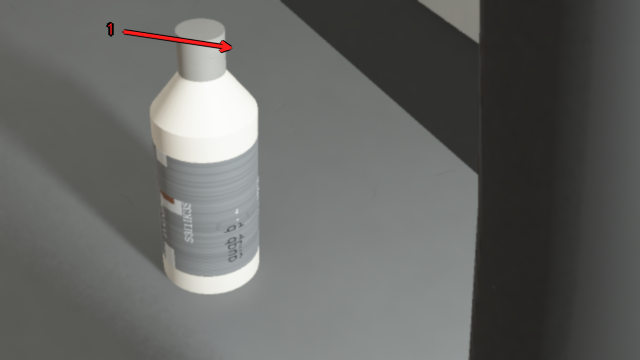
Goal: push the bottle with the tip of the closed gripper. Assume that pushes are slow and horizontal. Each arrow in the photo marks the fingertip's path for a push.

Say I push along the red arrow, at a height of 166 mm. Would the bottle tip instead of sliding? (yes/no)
yes

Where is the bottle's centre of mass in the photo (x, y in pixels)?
(207, 176)
